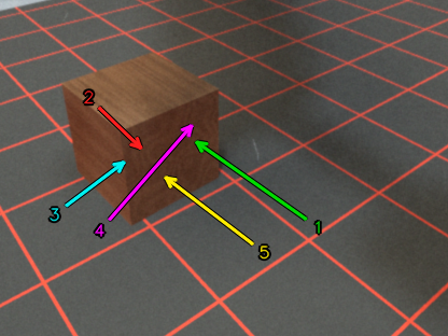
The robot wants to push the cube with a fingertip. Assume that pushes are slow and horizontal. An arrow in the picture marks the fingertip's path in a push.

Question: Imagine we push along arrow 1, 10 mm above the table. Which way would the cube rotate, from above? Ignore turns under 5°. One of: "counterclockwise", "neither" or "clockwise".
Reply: counterclockwise
